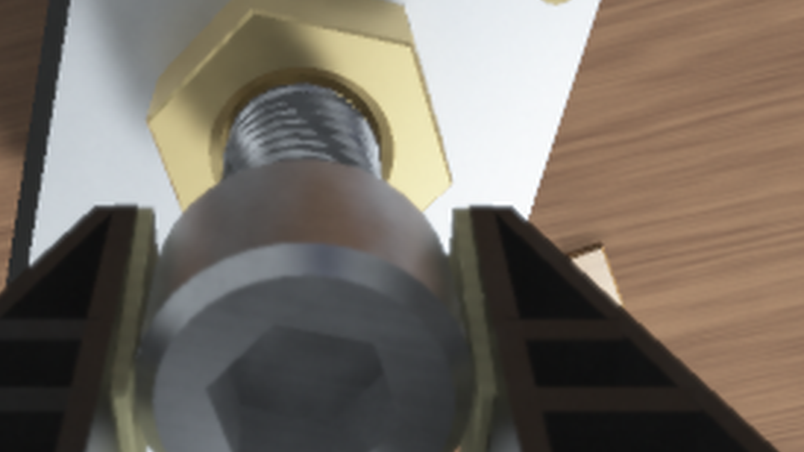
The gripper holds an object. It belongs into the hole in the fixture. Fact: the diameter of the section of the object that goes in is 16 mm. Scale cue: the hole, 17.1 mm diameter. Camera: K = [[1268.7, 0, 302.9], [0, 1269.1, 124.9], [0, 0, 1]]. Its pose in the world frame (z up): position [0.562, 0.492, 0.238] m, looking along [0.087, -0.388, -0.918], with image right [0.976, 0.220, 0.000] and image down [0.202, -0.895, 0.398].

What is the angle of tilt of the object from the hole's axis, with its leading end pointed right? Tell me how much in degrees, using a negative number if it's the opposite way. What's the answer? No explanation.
-0.4
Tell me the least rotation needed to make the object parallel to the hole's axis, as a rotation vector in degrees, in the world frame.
[1, 0, 0]
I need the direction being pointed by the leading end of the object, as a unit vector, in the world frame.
[0.00, -0.01, -1.00]
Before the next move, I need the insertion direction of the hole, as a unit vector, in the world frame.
[0.00, 0.00, -1.00]
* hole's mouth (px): [301, 153]
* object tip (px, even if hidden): [300, 151]
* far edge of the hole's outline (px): [301, 225]
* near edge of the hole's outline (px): [301, 78]
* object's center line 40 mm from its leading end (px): [303, 368]
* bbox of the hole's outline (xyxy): [220, 78, 382, 225]
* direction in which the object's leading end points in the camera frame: [-0.01, -0.39, 0.92]
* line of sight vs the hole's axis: 24.7°
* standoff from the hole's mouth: 1.4 mm
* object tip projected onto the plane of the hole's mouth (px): [300, 146]
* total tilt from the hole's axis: 0.7°
